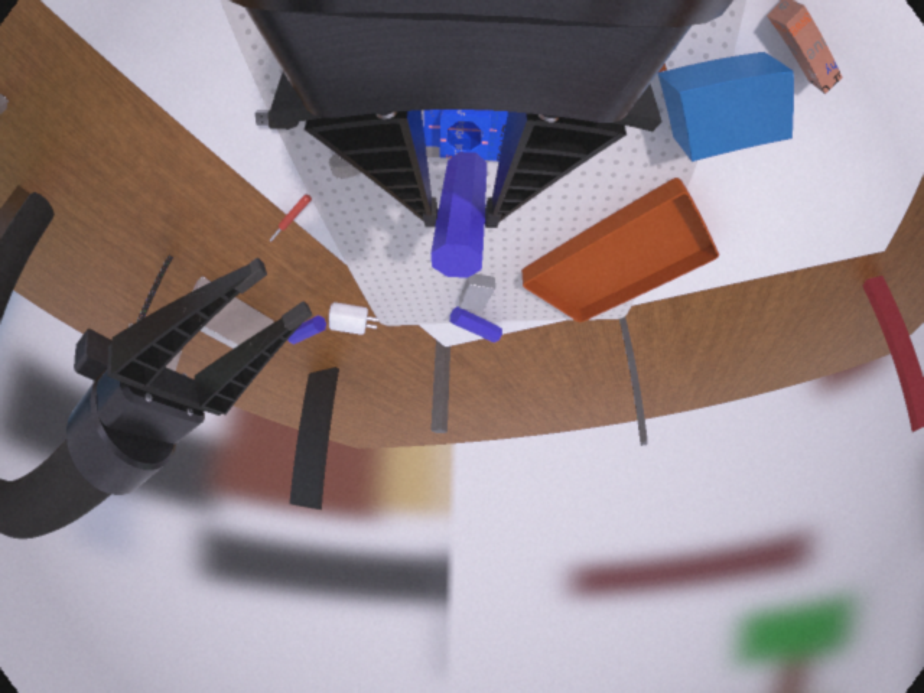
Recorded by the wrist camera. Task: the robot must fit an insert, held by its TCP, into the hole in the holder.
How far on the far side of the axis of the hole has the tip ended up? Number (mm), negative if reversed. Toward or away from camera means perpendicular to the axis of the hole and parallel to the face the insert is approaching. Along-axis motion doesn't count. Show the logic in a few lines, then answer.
Tip at (467, 168), hole at (464, 136)
Gap along the axis ≈ 42.6 mm
Pushed straight in, it lands at (467, 133)
Its miss has a component of 3.0 px towards the camera
Scale that way ≈ 1.28 px/mm
Offset = 3.0 / 1.28 = 2.3 mm
So: -2.3
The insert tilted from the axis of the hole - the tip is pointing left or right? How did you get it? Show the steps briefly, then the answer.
Tip at (467, 168)
50 mm back along its center line: (460, 228)
If it were straight, that would be at (466, 227)
The difference has a component of 5.8 px left
At about 2.16 px/mm, that's 5.8 / 2.16 = 2.7 mm
Its back end leans asin(2.7 / 50) = 3° that way, so its tip points right
So: right
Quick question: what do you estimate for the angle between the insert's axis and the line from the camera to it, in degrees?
35
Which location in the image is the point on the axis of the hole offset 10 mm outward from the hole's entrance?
(464, 143)
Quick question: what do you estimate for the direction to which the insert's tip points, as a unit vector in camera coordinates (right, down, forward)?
[0.07, -0.90, 0.44]
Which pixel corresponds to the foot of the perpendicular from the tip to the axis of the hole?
(463, 171)
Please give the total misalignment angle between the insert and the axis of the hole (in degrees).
3
